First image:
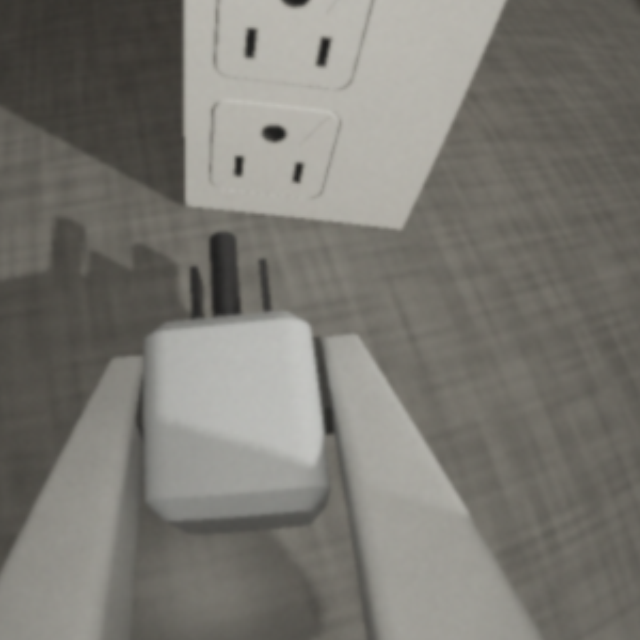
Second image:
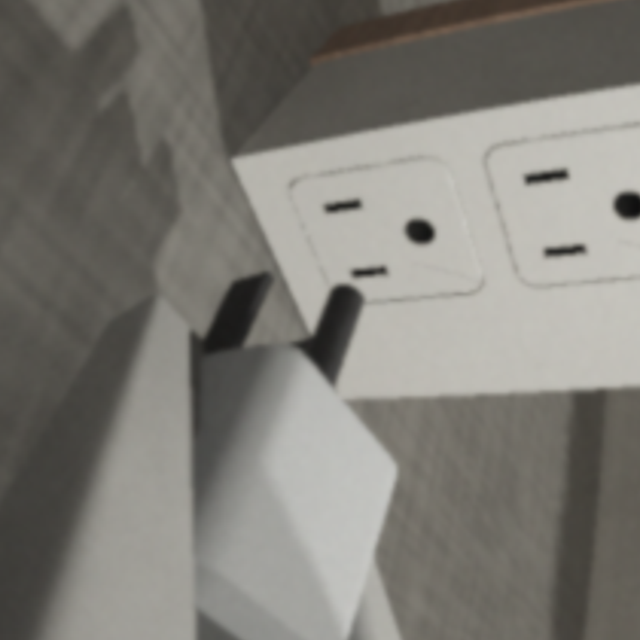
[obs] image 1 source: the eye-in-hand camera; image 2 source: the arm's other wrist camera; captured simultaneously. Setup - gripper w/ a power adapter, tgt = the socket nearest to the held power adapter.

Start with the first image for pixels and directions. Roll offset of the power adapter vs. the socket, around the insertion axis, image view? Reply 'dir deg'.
ccw 9
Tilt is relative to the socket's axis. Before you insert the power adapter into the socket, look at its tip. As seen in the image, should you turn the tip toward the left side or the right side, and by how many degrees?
The right side, 8 degrees
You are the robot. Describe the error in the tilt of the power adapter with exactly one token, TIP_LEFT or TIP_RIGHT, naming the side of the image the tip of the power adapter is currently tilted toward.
TIP_LEFT
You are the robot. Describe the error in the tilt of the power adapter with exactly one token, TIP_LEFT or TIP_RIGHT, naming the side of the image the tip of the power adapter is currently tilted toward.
TIP_LEFT
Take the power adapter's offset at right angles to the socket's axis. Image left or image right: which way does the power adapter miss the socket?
Image left
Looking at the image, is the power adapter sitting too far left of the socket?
Yes
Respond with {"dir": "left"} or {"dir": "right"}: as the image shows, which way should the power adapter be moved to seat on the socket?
{"dir": "right"}
